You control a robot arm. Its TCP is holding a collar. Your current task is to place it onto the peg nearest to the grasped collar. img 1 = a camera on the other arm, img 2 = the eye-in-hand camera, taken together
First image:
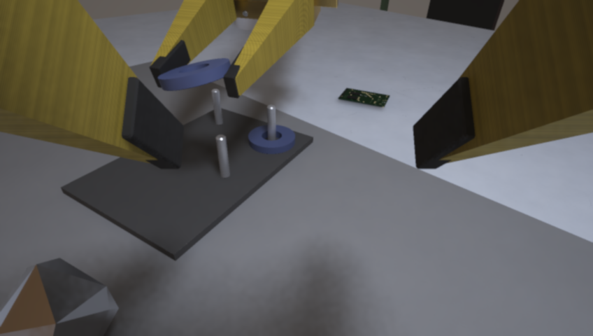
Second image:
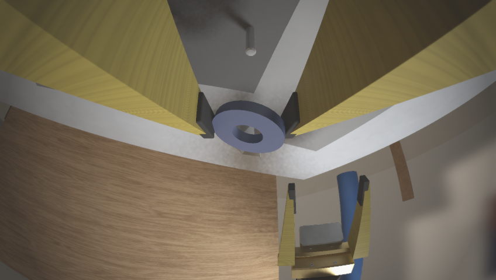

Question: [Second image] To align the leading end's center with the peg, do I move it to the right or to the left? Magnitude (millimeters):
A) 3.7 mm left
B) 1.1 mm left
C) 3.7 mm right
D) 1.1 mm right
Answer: D
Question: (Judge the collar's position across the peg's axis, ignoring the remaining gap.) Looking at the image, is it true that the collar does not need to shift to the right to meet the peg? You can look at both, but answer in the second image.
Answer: No
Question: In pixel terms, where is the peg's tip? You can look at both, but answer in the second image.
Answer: [250, 52]
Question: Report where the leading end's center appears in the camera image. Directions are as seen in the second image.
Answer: [249, 125]
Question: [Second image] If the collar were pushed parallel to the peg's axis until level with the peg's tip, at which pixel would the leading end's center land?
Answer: [249, 71]
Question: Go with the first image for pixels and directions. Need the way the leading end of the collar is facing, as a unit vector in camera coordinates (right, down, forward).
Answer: [0.19, 0.86, 0.48]
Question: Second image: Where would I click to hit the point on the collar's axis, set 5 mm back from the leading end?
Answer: [248, 132]
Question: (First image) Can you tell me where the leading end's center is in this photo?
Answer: [197, 79]
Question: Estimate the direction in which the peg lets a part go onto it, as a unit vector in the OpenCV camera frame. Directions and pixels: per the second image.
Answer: [0.00, -0.89, 0.47]
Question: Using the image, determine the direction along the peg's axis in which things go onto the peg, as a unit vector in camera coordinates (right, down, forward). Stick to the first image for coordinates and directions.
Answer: [-0.03, 0.82, 0.58]
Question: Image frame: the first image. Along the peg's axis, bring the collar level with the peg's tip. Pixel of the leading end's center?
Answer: [208, 148]
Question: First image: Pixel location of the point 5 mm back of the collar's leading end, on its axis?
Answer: [195, 71]
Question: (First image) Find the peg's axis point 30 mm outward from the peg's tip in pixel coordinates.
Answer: [216, 98]
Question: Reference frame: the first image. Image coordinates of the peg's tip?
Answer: [220, 136]
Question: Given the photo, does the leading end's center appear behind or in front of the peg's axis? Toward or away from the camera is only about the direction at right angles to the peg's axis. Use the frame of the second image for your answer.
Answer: behind
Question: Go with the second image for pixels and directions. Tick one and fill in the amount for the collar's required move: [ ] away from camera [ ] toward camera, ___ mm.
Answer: Toward camera, 18.3 mm
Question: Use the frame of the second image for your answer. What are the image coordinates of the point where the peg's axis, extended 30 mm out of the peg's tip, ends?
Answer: [251, 80]
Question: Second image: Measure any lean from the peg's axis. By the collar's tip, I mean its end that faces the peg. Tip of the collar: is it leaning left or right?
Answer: Right.
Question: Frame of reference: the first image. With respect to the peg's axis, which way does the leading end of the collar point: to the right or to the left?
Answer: right
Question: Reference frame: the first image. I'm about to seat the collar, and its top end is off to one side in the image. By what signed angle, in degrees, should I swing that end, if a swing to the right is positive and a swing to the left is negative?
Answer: 10.5°
